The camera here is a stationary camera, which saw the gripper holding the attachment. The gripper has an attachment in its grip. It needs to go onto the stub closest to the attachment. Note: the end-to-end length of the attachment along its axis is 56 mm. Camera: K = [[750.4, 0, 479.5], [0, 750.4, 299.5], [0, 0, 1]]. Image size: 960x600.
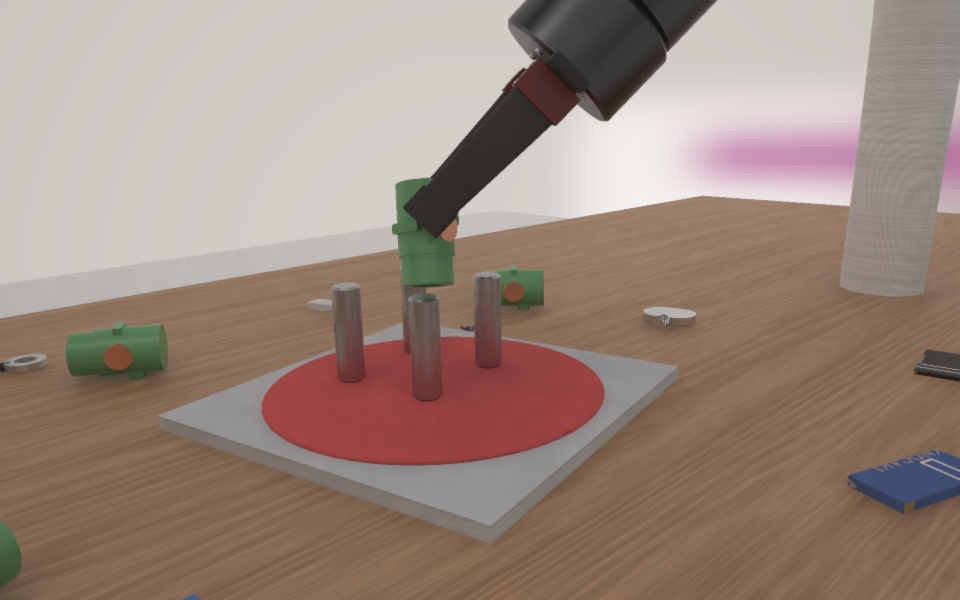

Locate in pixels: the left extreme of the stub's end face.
(410, 296)
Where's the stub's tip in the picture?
(423, 296)
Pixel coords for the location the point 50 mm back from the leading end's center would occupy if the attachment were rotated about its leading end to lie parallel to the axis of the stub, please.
(424, 193)
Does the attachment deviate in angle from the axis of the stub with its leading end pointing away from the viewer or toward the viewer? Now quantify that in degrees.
toward, 18 degrees
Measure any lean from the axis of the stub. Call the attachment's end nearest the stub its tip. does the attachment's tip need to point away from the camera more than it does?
yes
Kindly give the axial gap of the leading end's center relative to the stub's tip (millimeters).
5.9 mm
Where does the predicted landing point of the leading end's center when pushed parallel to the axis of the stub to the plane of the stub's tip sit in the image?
(429, 296)
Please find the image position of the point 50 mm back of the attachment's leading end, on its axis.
(423, 195)
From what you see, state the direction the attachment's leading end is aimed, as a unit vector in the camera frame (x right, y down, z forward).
[0.06, 1.00, -0.06]
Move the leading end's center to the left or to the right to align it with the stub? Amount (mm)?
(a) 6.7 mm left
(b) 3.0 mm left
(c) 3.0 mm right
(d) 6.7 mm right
b
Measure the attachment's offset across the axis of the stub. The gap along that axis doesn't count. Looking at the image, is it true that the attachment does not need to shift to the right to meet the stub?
Yes
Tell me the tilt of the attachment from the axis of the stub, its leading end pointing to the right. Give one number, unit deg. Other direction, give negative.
1
